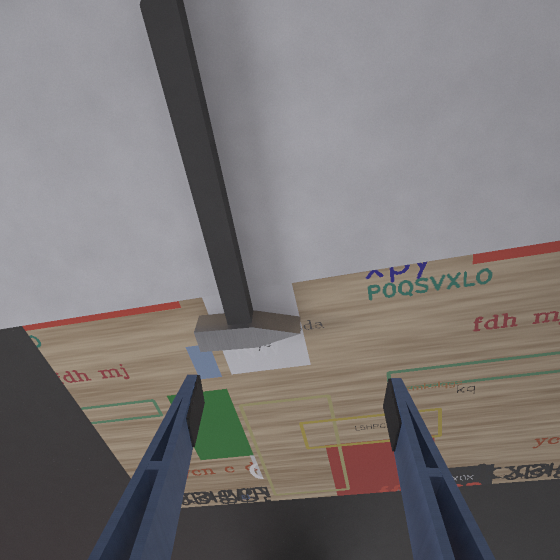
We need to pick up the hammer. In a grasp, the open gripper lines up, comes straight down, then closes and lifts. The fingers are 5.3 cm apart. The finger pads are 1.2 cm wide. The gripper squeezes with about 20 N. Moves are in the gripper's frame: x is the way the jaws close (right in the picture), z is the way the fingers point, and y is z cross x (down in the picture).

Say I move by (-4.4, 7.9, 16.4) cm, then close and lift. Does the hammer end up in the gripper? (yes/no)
yes

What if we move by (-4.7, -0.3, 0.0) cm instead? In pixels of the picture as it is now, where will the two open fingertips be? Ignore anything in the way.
(41, 378) and (221, 381)

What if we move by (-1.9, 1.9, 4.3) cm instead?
(181, 337) and (312, 339)
